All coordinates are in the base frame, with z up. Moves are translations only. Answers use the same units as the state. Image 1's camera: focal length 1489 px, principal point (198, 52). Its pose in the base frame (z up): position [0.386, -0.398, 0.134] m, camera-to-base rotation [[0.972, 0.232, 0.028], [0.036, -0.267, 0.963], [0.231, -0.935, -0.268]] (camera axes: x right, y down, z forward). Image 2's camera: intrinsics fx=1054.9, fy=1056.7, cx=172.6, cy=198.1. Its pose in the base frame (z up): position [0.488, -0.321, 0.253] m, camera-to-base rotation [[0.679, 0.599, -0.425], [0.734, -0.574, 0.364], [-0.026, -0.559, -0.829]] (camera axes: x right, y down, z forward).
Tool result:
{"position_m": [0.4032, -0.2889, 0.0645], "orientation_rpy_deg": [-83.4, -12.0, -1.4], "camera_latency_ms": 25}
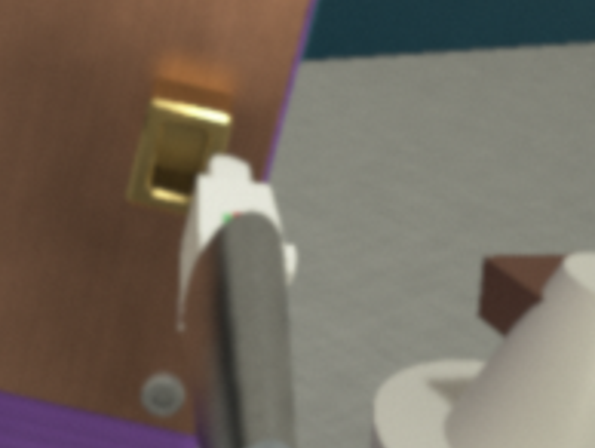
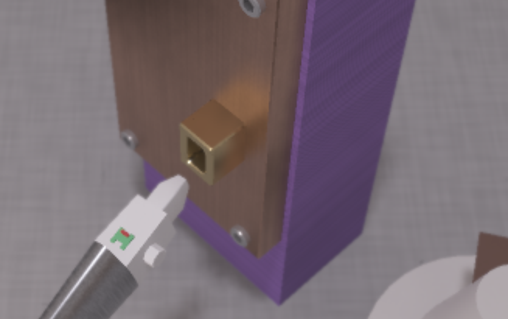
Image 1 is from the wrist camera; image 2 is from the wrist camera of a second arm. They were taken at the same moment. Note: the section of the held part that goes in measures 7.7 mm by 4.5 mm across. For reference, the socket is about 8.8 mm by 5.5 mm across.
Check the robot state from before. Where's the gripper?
[0.4032, -0.2889, 0.0645]
